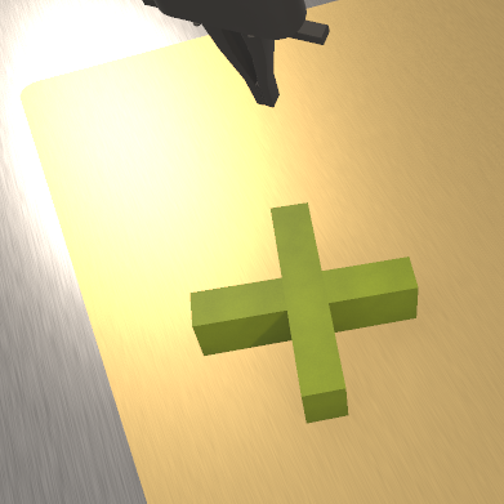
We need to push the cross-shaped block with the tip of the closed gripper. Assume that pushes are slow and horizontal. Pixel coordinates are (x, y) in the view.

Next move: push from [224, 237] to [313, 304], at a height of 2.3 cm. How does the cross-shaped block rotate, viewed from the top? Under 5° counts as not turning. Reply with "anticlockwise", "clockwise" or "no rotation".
no rotation
